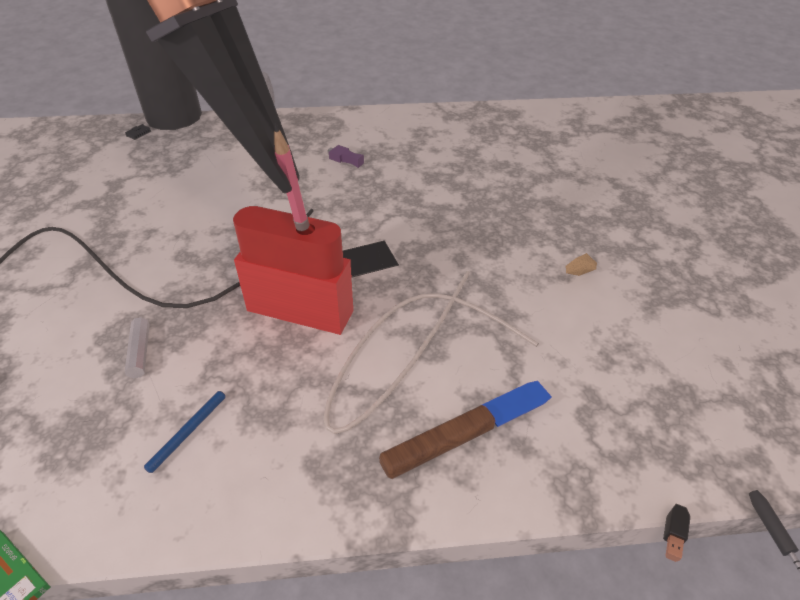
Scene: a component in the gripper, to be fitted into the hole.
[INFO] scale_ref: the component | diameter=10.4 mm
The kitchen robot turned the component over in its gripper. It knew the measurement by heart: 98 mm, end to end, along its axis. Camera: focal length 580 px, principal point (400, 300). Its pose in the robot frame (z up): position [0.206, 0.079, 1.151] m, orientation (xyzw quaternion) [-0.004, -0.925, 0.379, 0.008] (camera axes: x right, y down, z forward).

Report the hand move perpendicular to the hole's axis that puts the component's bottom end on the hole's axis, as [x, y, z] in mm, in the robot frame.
[-1.8, -0.7, 0.0]

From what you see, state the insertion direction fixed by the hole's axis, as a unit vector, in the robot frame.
[0.00, 0.00, -1.00]

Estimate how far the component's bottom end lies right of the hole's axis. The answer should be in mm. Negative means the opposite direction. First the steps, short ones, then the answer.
Leading end at (302, 225), hole at (305, 229)
Gap along the axis ≈ 3.5 mm
Pushed straight in, it lands at (303, 229)
Its miss has a component of 2.6 px left
Scale that way ≈ 1.37 px/mm
Offset = 2.6 / 1.37 = 1.9 mm
=> -1.9

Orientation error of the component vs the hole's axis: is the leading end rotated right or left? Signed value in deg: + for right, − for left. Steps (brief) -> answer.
Leading end at (302, 225)
50 mm back along its center line: (290, 179)
If it were straight, that would be at (294, 167)
The difference has a component of 6.0 px left
At about 1.52 px/mm, that's 6.0 / 1.52 = 3.9 mm
Its top leans asin(3.9 / 50) = 4° that way, so its leading end points right
=> 4

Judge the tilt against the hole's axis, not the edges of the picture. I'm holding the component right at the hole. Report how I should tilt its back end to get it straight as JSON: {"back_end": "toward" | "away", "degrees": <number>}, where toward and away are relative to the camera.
{"back_end": "away", "degrees": 14}

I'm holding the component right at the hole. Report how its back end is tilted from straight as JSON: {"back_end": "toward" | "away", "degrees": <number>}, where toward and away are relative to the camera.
{"back_end": "toward", "degrees": 14}

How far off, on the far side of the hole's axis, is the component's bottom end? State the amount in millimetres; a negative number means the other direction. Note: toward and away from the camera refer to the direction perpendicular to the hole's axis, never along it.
-0.4

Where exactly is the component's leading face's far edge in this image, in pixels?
(301, 221)

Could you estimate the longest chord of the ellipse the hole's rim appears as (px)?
19

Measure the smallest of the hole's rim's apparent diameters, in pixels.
12

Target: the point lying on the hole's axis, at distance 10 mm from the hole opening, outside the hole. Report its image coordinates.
(304, 218)

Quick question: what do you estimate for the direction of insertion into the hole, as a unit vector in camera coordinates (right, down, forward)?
[-0.01, 0.70, 0.71]

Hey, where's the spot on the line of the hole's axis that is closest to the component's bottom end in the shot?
(305, 225)

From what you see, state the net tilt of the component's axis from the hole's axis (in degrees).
14
